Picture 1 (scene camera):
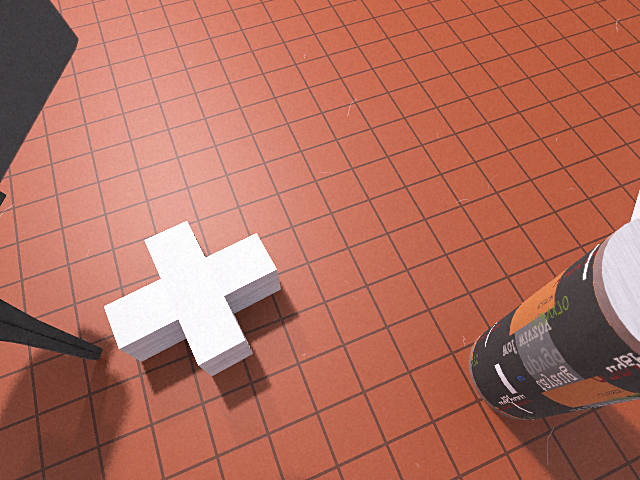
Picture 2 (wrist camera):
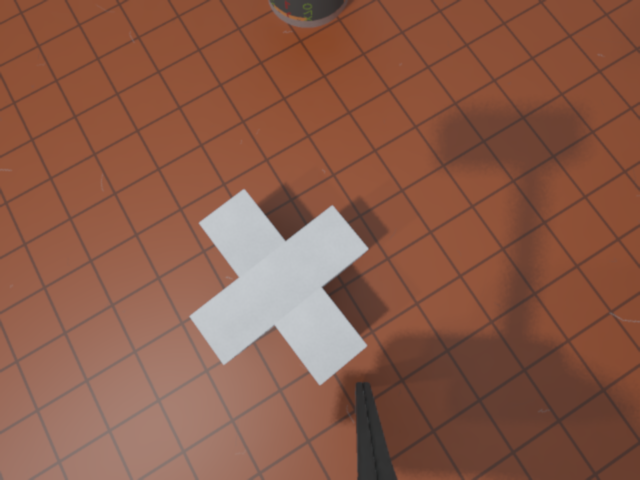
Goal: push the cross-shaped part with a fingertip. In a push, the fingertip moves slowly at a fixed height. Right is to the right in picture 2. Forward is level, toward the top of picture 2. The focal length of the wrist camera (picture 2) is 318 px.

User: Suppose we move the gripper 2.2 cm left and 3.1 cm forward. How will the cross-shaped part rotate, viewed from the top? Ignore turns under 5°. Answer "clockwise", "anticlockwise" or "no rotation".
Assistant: no rotation

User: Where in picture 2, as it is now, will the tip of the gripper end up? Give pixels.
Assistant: [318, 323]

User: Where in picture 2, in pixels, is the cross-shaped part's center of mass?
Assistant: [284, 283]

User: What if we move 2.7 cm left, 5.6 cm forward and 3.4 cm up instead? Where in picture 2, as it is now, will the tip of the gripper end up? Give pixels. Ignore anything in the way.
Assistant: [305, 271]

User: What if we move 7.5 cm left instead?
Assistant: [215, 385]
